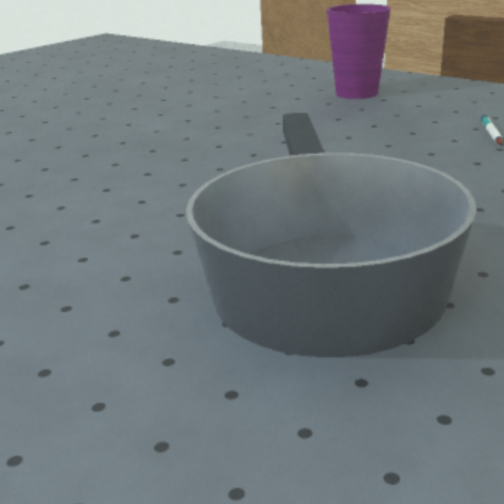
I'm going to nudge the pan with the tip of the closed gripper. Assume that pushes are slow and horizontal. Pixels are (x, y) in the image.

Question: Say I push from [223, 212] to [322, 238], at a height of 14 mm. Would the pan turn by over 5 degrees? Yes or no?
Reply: Yes

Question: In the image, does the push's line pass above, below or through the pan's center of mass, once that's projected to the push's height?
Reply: Above it

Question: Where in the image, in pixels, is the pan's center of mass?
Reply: [327, 254]
